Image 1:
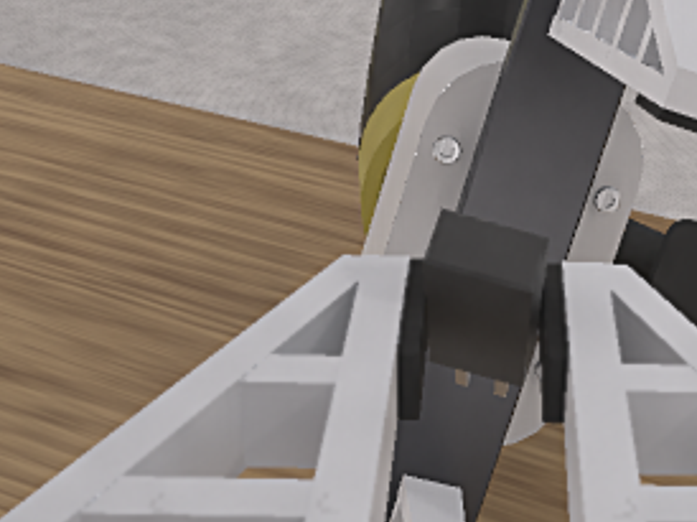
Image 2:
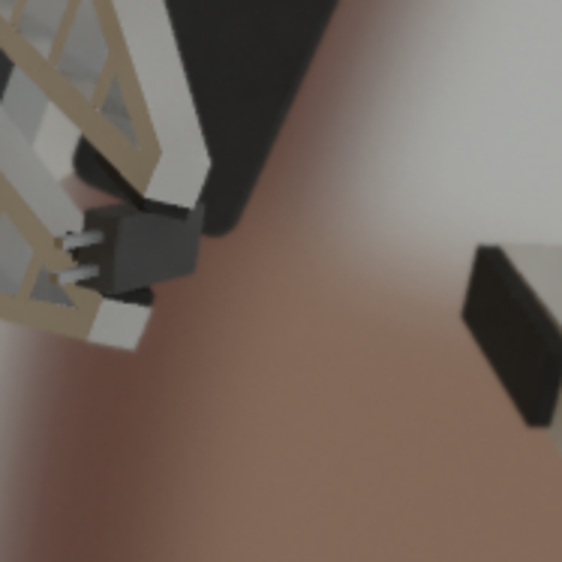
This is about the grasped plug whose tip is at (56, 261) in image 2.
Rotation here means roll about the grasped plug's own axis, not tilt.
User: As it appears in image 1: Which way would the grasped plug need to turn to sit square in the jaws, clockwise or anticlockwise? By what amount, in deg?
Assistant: anticlockwise, 15°

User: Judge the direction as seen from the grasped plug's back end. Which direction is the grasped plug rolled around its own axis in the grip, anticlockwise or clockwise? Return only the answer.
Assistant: clockwise
